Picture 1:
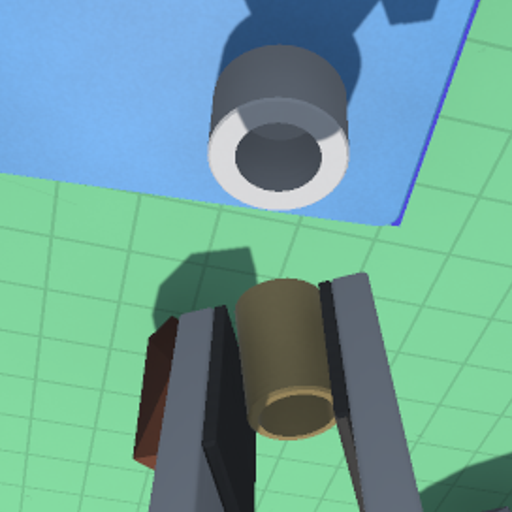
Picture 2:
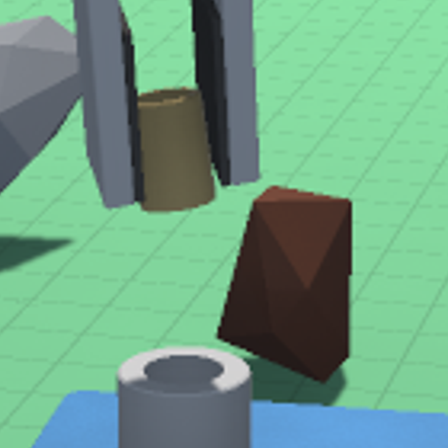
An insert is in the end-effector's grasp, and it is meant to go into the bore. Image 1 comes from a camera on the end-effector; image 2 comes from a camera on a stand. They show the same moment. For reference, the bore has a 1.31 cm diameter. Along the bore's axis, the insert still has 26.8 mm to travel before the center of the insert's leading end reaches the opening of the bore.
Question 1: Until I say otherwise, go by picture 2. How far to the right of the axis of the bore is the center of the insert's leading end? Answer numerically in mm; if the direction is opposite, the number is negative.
-1

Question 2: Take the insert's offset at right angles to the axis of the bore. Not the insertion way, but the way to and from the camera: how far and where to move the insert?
4 mm closer to the camera

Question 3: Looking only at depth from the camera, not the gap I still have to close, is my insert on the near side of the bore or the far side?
It's on the far side.

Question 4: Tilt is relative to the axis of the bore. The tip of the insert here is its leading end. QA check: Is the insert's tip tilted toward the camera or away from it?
The tip is tilted 5° toward the camera.

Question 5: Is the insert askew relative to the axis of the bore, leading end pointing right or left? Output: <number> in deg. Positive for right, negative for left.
8

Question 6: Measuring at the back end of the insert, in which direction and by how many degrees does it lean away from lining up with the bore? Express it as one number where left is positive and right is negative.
+8°
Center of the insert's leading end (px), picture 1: (279, 307)
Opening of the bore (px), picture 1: (278, 158)
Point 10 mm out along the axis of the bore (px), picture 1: (277, 202)
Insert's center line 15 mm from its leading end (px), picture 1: (294, 399)
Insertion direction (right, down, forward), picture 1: [0.02, -0.74, 0.67]
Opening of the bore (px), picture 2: (183, 369)
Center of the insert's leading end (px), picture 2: (178, 202)
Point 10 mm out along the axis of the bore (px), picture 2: (183, 310)
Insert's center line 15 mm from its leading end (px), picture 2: (164, 110)
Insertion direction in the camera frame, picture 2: [0.01, 0.97, 0.24]
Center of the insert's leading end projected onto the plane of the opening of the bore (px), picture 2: (180, 360)
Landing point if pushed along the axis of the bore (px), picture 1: (282, 180)

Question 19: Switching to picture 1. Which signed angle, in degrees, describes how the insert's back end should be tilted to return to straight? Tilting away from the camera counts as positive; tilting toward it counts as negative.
-4°

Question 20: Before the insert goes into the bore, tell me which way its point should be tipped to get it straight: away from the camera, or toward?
Away
